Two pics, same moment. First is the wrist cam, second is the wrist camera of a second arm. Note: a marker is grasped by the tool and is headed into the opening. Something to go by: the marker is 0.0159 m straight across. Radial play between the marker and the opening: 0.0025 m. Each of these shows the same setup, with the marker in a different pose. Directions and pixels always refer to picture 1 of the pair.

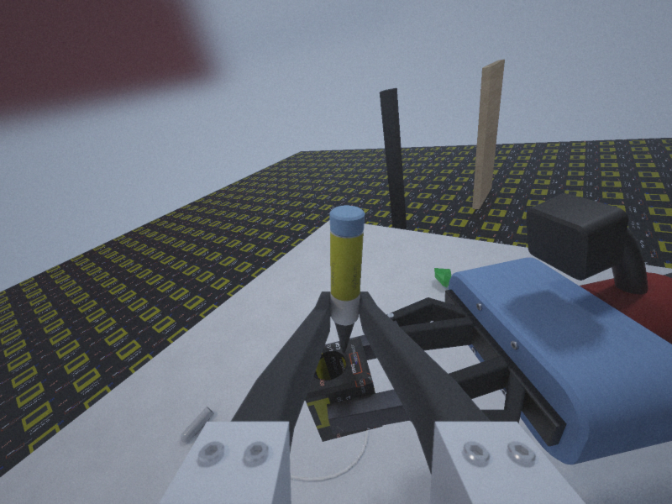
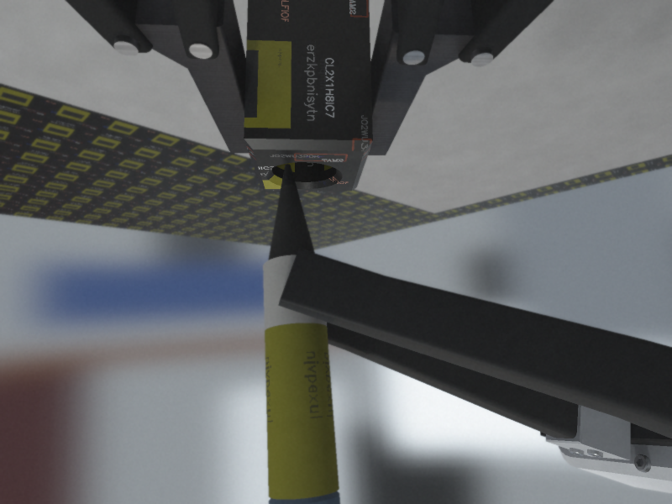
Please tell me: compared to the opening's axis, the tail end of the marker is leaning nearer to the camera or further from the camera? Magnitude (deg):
5° nearer
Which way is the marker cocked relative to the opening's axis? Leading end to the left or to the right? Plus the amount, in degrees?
11° left
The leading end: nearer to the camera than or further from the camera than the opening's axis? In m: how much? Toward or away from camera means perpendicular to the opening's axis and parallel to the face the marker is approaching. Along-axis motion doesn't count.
0.0038 m further

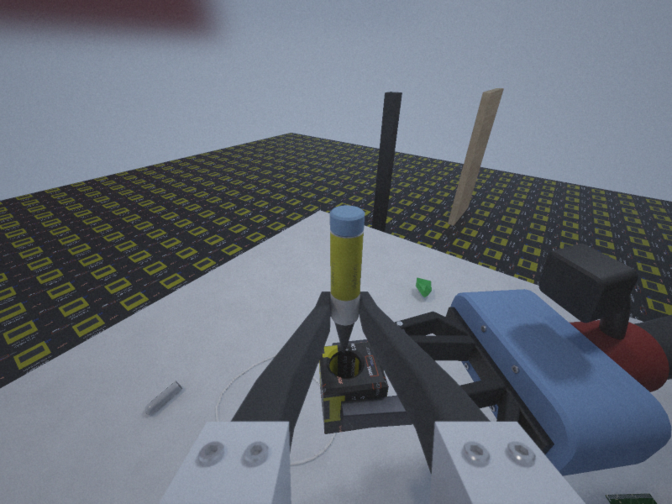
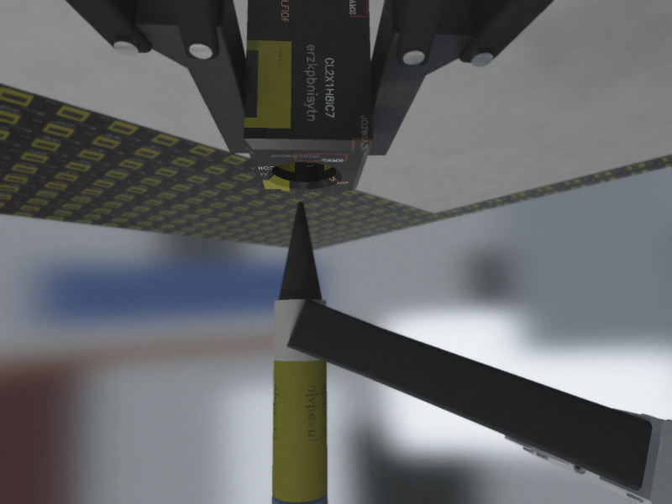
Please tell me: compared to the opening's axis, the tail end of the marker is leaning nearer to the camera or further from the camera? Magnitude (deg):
0°
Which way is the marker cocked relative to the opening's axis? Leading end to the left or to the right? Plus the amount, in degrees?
0°
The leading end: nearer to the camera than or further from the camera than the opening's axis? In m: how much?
0.0009 m further

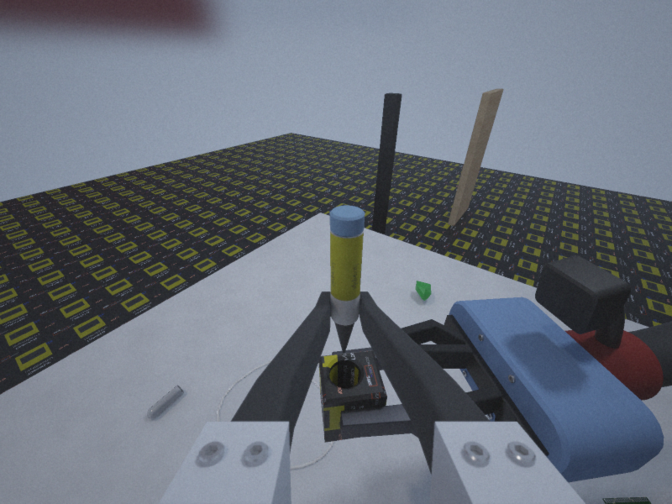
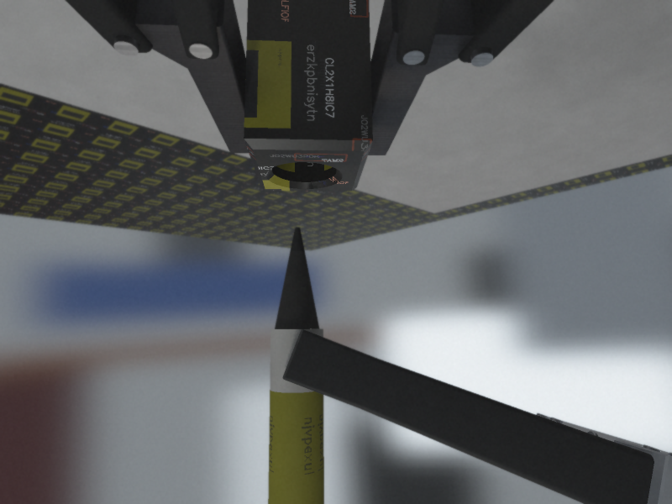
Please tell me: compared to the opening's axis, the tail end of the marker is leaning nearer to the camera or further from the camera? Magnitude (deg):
0°
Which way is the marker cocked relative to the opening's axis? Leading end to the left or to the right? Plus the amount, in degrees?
0°
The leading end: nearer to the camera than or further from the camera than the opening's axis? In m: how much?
0.0019 m further

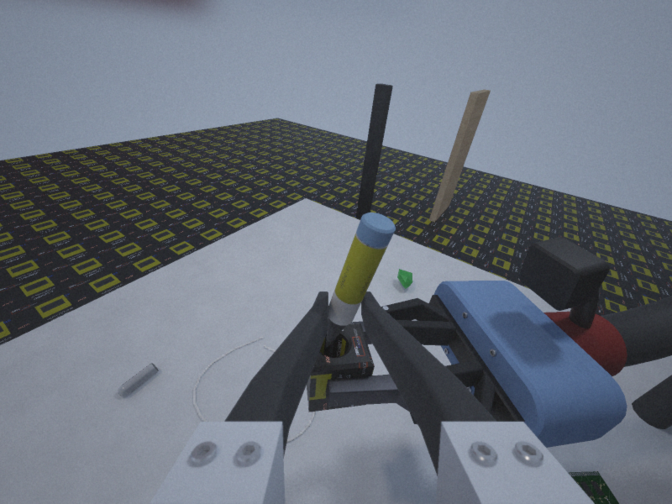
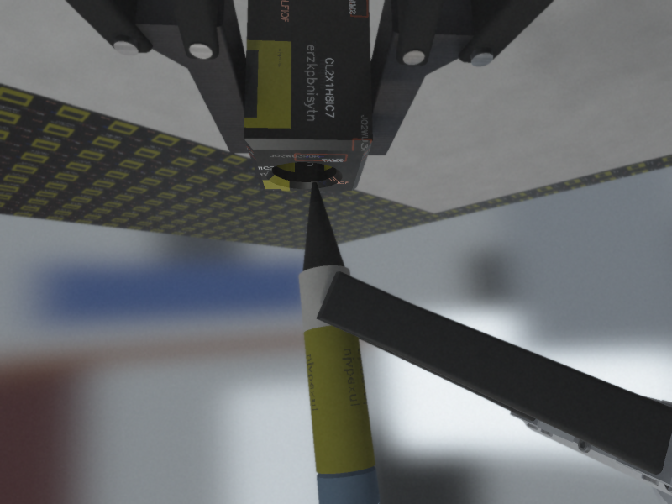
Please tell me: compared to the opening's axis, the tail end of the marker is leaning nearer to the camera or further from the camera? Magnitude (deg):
3° nearer
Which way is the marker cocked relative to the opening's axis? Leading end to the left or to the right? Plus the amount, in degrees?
11° left
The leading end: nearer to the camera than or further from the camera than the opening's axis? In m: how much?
0.0042 m nearer

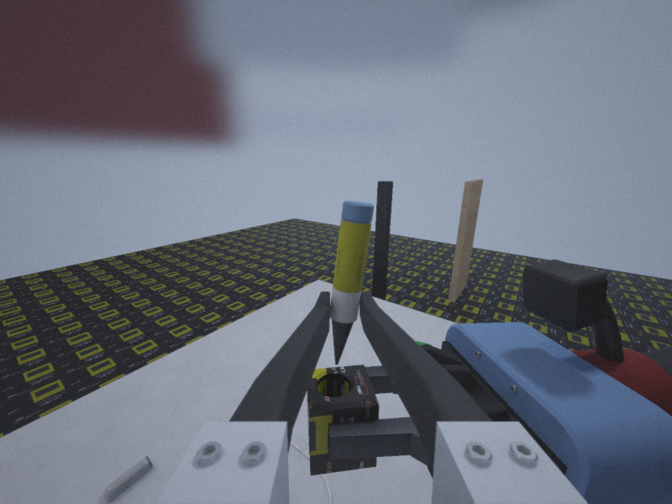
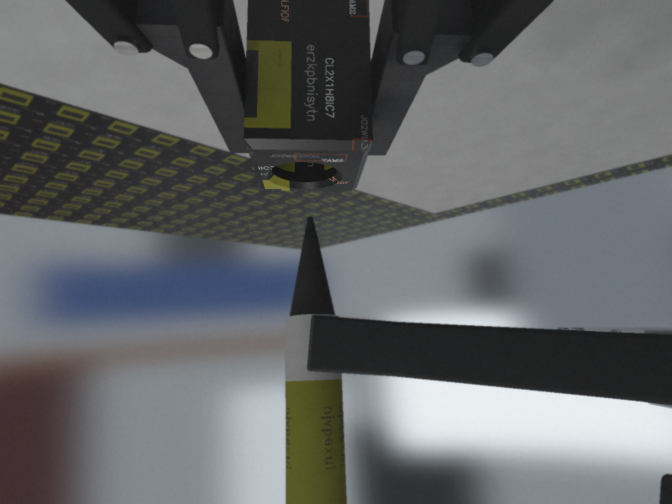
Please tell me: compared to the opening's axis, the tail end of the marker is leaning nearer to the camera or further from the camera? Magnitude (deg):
0°
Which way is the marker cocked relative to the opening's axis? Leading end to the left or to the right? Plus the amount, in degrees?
7° left
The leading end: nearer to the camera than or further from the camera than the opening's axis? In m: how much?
0.0017 m nearer

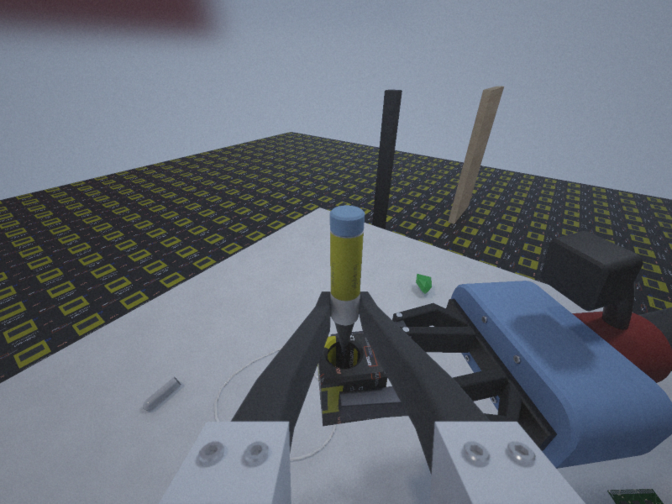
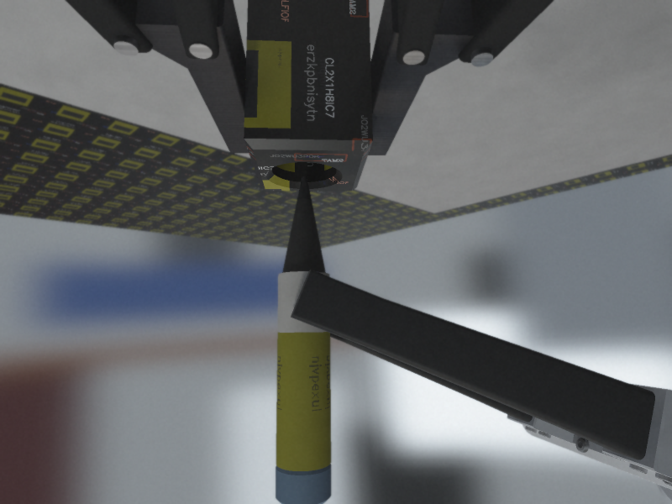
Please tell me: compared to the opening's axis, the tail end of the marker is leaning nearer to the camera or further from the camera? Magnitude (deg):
0°
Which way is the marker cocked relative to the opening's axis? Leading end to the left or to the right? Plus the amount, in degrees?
0°
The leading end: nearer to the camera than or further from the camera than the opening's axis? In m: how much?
0.0000 m
